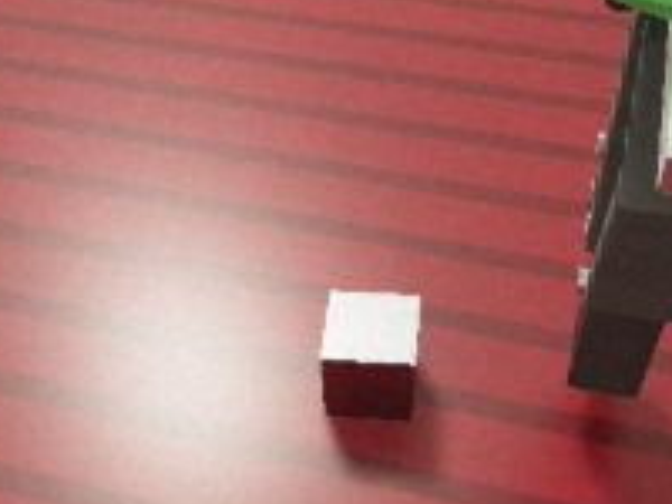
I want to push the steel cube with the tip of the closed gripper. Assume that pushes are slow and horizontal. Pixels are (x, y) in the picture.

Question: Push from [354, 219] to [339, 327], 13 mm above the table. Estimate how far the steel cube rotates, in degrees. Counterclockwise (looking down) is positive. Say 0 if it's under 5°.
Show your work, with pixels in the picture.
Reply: In the picture, it goes mostly down.
The center of mass is at [371, 356]. Projected to the push's height, it's at [371, 347].
The push's line passes left of the center of mass.
Pushing down, left of the center of mass, turns it counterclockwise.
Answer: 31
